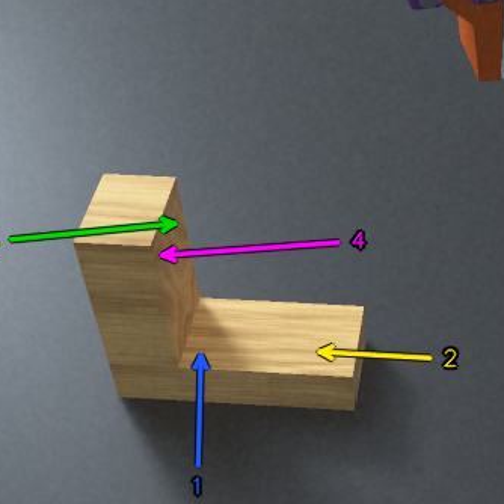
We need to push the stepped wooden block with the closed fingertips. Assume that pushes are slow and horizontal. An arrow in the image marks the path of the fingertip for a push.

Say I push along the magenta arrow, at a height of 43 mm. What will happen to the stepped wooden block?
It slides, and turns counterclockwise by about 15° (seen from above).

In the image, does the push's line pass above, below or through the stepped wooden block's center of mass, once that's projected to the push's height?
Above it

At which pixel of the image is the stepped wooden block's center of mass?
(195, 314)

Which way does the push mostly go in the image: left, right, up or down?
left

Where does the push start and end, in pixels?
From (337, 242) to (162, 255)
